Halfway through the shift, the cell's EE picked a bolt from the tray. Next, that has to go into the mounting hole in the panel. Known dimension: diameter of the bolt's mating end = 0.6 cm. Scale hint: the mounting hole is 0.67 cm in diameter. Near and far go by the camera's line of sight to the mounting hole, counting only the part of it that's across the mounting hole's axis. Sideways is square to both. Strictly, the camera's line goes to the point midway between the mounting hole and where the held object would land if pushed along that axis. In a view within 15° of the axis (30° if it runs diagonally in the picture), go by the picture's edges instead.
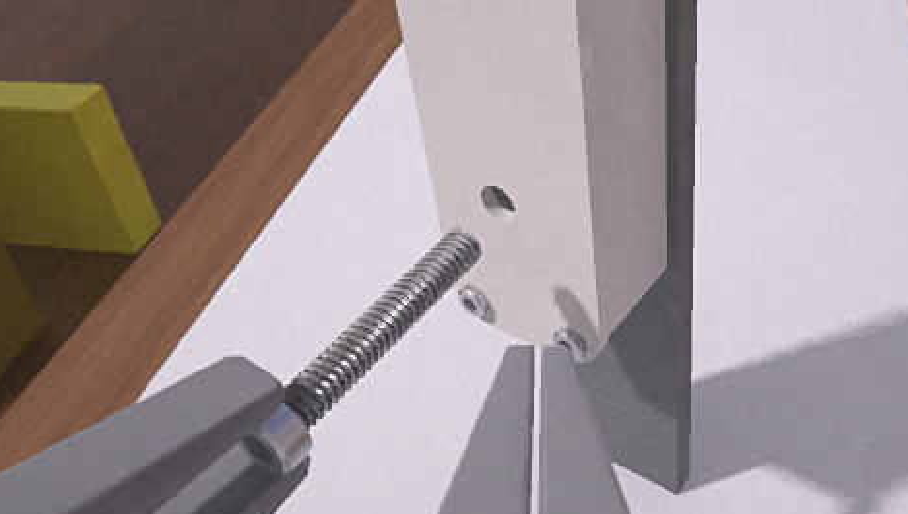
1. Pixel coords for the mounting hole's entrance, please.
(498, 204)

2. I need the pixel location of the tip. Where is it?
(466, 243)

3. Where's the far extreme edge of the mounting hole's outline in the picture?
(488, 212)

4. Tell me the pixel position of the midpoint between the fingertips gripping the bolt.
(277, 408)

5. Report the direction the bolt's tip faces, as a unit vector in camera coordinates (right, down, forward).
[0.52, -0.53, 0.67]

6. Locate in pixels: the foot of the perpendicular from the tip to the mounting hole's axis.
(452, 243)

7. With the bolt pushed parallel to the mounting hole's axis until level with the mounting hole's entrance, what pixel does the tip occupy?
(512, 203)

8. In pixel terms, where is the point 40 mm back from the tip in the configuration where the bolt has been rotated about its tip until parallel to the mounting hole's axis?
(247, 437)

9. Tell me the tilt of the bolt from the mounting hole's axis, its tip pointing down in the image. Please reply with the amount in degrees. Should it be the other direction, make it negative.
-2

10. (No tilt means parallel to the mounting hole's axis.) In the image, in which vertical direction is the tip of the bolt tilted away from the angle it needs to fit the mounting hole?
Up

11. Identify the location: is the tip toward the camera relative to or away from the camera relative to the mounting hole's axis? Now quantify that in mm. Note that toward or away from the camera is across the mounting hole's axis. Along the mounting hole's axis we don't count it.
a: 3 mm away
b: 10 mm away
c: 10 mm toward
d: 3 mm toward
d

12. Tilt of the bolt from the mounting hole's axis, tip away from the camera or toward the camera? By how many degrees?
away, 2°
